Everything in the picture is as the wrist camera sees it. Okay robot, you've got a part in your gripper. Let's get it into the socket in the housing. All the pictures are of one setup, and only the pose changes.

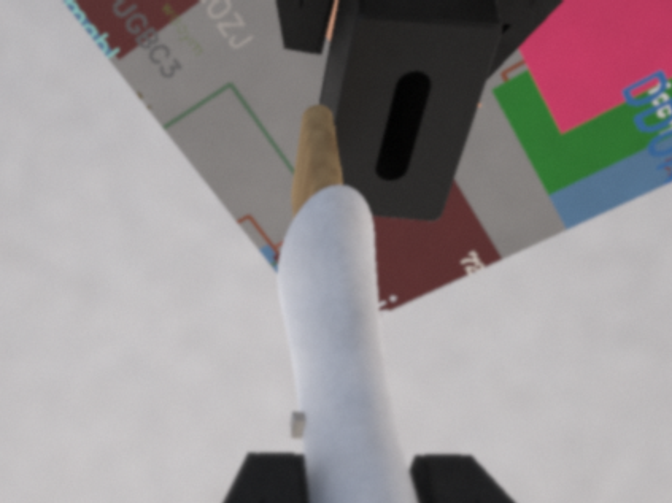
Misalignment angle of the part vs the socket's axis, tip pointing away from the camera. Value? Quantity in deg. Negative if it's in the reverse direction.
-1
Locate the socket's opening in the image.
(402, 128)

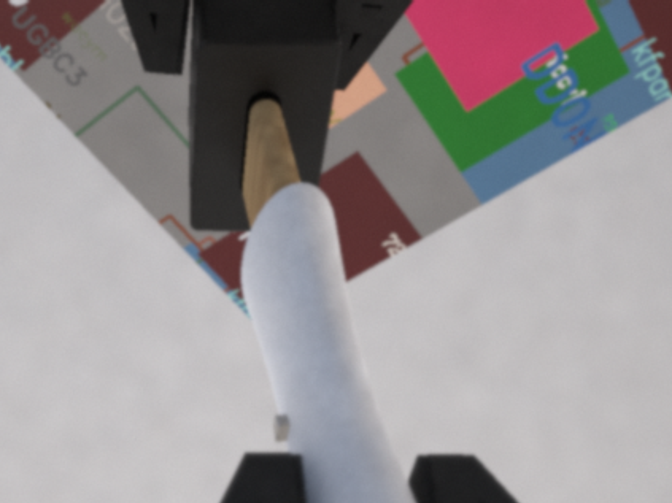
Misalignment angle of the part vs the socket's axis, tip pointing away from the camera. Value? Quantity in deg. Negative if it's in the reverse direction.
-2
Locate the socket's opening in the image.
(259, 146)

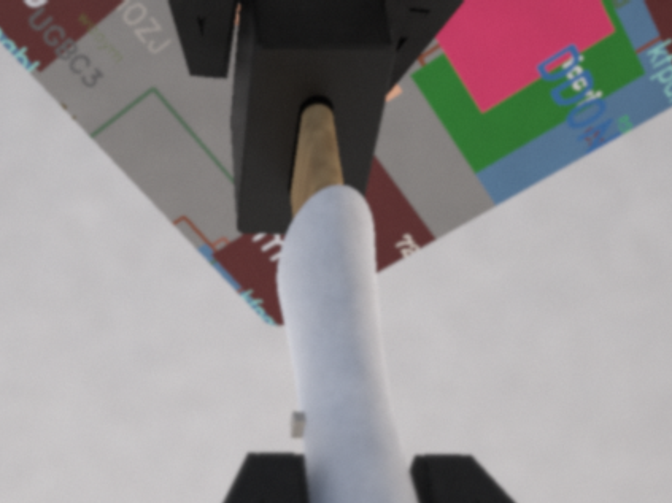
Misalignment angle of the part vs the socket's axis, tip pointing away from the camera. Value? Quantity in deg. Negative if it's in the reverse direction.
0
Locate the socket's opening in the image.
(309, 150)

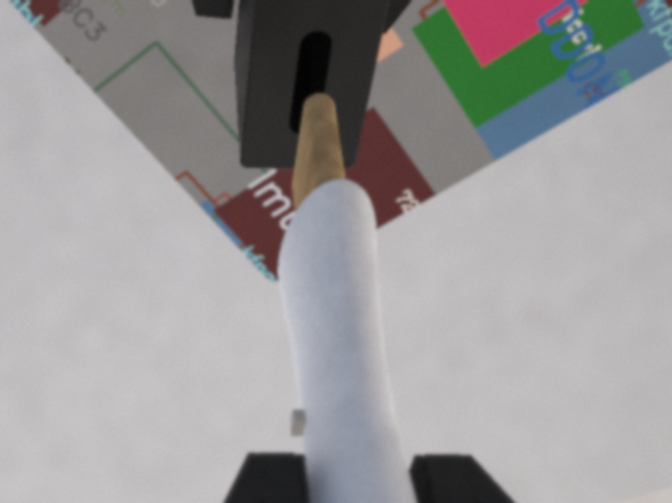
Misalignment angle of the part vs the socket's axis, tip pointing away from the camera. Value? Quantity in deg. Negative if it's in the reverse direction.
0
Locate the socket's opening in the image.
(309, 85)

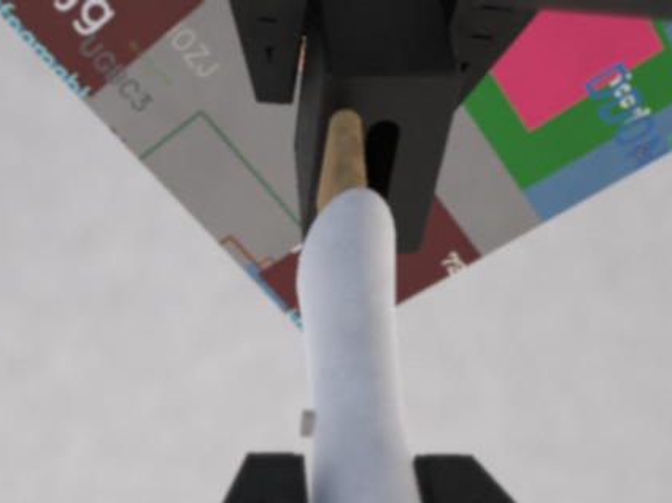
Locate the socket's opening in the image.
(376, 172)

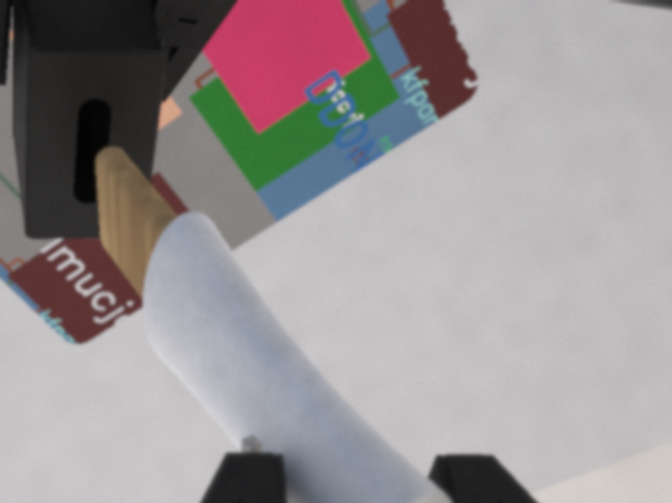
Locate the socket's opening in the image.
(91, 153)

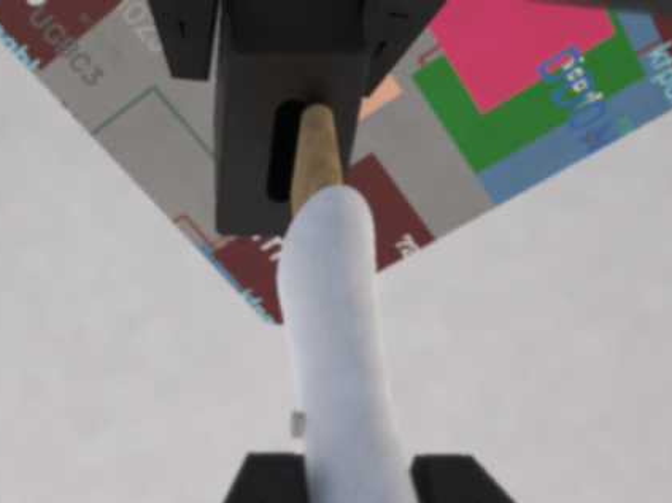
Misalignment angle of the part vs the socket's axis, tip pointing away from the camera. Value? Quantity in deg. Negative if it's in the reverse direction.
0
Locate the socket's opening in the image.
(286, 153)

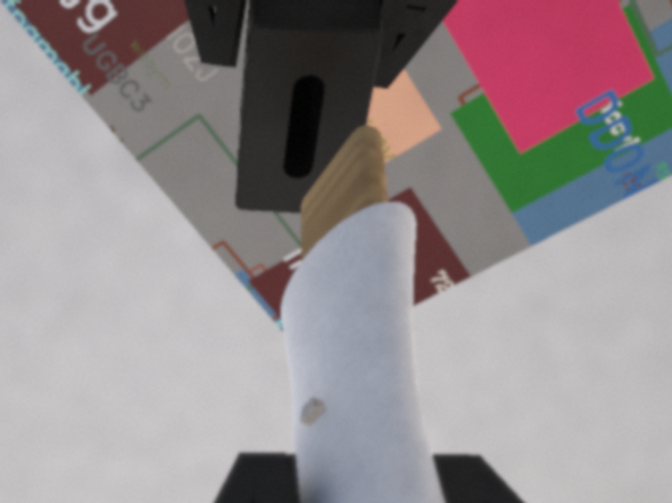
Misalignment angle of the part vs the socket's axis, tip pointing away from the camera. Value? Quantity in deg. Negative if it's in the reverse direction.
0
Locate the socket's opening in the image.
(303, 129)
